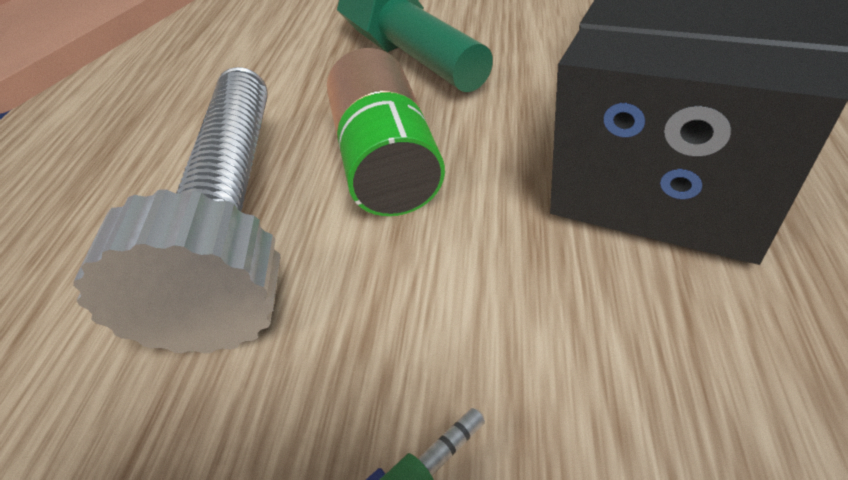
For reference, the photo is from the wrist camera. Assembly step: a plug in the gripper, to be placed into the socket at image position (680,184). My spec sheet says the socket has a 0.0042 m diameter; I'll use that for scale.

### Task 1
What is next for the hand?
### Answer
Swing the plug's back end 19 degrees to the right and 7 degrees further from the camera, pivoting on its tip. Shift the plug 19.3 mm to the right and 10.9 mm nearer to the camera. Then slide it straight in.
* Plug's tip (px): (479, 414)
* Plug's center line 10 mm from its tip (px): (438, 453)
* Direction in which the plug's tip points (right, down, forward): [0.72, -0.48, 0.50]
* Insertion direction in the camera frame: [0.46, -0.70, 0.55]
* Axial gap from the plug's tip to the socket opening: 59.5 mm
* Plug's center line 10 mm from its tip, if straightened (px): (454, 468)
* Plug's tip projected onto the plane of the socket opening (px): (579, 192)
